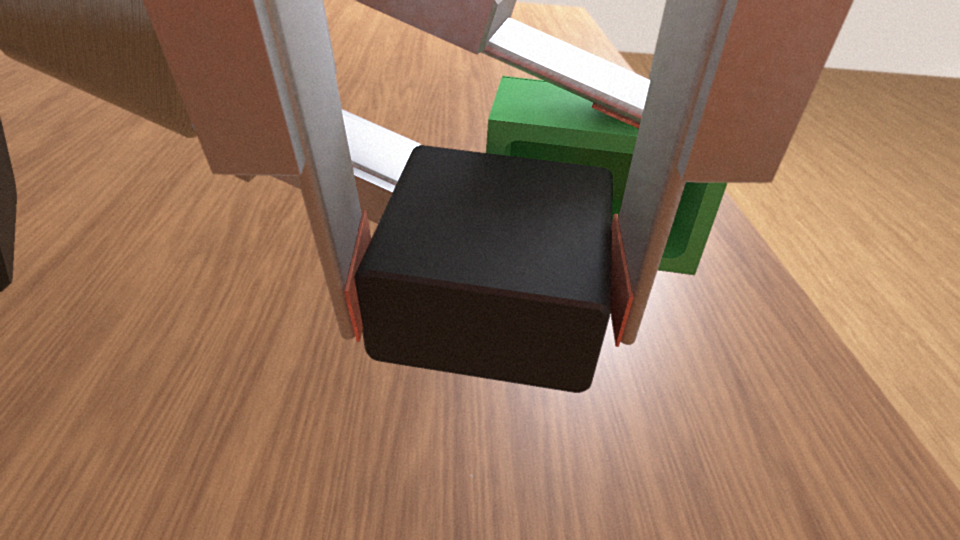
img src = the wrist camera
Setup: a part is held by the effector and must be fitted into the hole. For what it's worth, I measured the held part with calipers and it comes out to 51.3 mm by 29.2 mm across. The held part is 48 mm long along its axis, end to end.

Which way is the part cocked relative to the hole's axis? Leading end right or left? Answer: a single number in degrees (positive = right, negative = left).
1
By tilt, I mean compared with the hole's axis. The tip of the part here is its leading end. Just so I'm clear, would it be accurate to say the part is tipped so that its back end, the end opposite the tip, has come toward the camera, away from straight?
No
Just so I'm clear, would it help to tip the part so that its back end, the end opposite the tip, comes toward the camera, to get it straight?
Yes
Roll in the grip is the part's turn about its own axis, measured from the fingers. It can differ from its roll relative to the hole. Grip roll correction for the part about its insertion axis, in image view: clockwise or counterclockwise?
counterclockwise
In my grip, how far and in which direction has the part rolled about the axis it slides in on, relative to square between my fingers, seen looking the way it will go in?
2° clockwise
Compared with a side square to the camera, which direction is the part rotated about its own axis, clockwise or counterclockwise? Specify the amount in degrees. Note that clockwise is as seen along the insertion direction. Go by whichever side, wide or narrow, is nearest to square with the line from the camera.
Counterclockwise, 6°
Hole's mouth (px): (597, 202)
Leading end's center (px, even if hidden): (507, 200)
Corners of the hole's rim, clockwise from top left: (505, 138), (714, 163), (682, 260), (496, 235)
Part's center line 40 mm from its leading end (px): (483, 310)
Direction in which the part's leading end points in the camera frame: [0.17, -0.68, 0.71]
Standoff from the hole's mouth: 3 mm
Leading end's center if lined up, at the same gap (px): (597, 208)
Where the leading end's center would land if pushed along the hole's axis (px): (509, 194)
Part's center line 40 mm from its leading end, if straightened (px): (487, 297)
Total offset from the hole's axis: 24 mm
